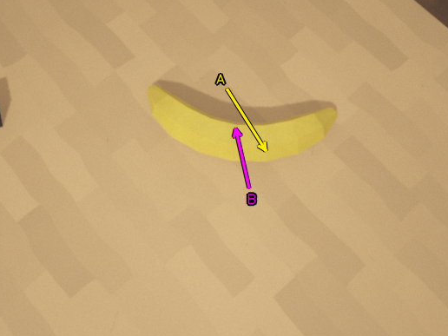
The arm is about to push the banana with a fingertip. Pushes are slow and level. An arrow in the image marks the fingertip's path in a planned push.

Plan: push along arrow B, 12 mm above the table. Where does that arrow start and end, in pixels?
From [248, 187] to [235, 129]

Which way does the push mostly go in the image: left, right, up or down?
up

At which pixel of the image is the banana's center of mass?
[236, 130]

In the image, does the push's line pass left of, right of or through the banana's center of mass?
Through it

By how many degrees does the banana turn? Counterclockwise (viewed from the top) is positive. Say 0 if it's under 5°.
0
